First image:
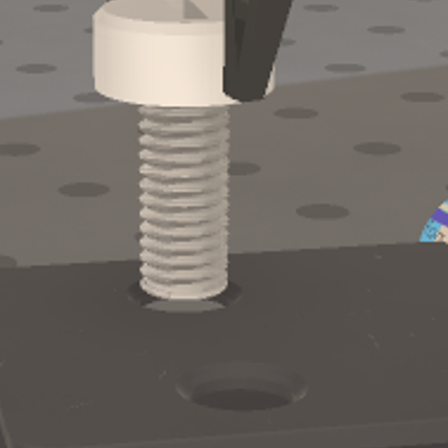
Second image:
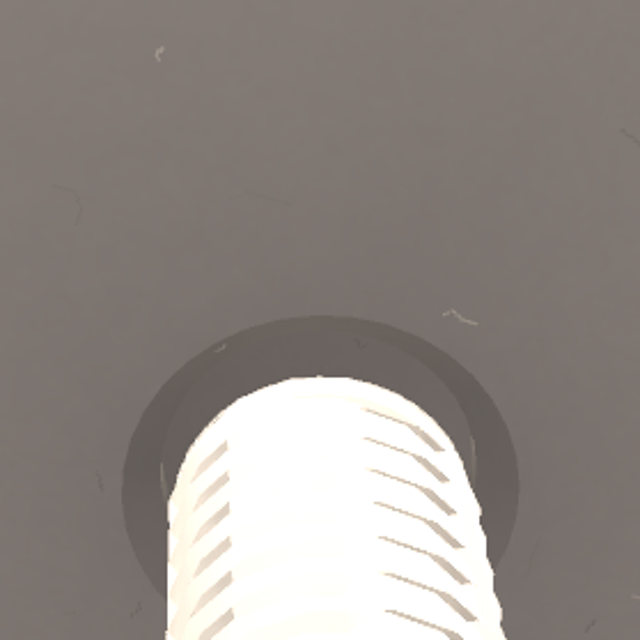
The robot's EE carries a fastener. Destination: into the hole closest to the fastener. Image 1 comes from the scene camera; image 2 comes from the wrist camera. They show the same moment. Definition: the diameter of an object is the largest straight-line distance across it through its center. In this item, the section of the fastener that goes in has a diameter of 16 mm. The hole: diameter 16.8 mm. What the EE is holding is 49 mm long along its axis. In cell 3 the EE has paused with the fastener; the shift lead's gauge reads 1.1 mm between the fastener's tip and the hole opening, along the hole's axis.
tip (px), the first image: [184, 286]
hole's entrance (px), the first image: [184, 292]
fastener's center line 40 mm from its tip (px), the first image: [184, 59]
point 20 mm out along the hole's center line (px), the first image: [184, 182]
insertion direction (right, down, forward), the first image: [0.00, 0.89, 0.46]
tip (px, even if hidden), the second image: [321, 504]
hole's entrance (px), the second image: [320, 493]
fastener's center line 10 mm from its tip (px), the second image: [332, 631]
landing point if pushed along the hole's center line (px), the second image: [320, 491]
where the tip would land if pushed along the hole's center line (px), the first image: [184, 292]

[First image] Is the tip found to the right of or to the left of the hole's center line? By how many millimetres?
0 mm

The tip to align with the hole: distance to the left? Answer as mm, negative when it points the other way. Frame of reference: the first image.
0
